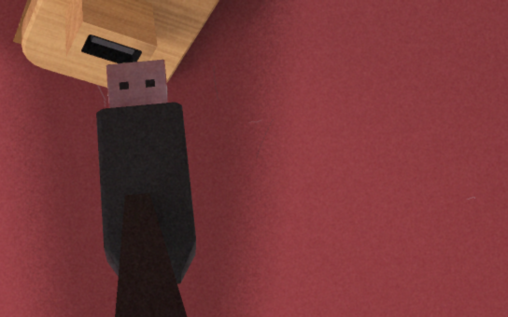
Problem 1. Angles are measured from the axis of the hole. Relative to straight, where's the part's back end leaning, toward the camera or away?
It's leaning away from the camera.
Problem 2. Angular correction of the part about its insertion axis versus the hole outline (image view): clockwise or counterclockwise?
clockwise
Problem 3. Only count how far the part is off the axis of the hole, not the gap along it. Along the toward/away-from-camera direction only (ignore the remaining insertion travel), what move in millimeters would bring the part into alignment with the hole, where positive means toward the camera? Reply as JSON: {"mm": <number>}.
{"mm": -2}
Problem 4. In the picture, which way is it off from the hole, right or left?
right
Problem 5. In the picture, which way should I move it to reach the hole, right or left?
left
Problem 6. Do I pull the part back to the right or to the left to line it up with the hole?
left
